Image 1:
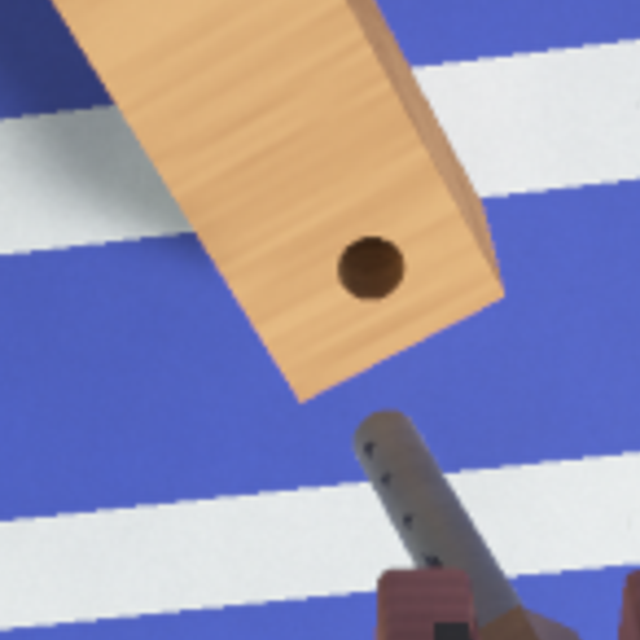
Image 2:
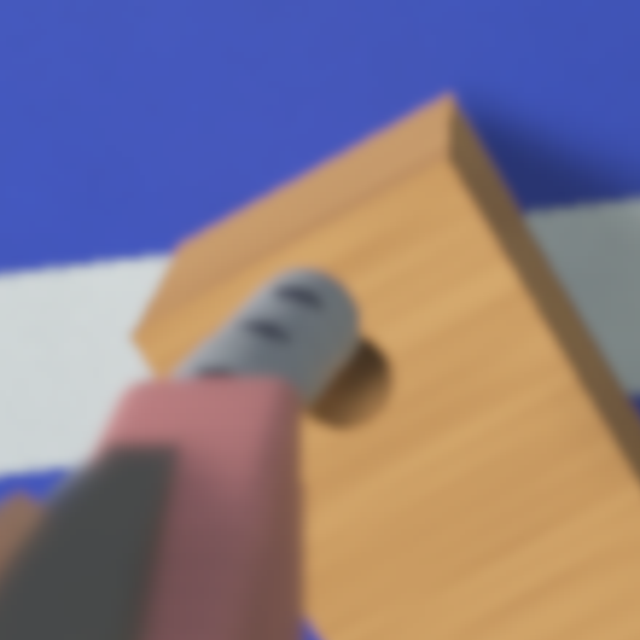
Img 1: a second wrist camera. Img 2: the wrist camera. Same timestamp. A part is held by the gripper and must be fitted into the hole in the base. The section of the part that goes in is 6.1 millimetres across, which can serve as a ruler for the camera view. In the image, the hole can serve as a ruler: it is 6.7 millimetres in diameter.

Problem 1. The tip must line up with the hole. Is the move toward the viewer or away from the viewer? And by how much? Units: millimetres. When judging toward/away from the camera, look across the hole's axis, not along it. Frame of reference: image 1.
Toward, 9 mm
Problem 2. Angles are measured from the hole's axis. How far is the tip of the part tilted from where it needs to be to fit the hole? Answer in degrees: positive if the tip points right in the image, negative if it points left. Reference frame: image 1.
-11°
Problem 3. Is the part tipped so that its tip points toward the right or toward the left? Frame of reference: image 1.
Its tip points toward the left.
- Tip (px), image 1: (383, 438)
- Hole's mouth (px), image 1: (371, 268)
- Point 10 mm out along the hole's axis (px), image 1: (375, 309)
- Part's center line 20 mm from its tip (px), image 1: (439, 536)
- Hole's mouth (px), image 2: (341, 379)
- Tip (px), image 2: (308, 319)
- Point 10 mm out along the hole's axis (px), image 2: (332, 426)
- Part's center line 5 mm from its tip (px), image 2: (284, 345)
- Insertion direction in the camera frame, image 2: [-0.09, -0.22, 0.97]
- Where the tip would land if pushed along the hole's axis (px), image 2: (329, 243)
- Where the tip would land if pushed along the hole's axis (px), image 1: (374, 353)
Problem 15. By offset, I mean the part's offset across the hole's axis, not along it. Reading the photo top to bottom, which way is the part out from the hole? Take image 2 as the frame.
Toward the top
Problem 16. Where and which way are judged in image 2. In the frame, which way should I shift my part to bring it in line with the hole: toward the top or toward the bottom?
bottom
